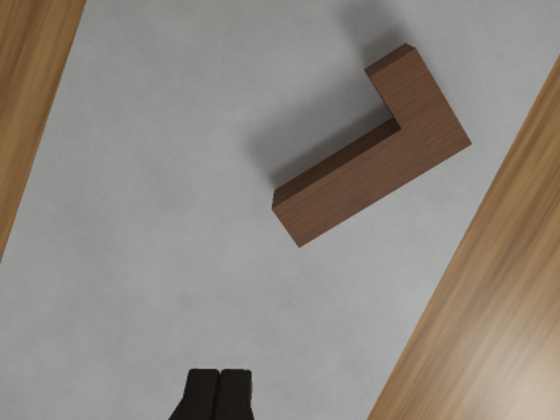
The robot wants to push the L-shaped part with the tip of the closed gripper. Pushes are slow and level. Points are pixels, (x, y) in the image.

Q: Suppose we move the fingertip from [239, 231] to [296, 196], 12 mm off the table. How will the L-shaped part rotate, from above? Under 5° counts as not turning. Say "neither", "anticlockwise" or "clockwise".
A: neither

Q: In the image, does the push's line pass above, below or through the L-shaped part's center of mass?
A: Through it

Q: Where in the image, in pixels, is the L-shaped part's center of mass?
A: [375, 149]

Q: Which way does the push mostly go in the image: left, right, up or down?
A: right
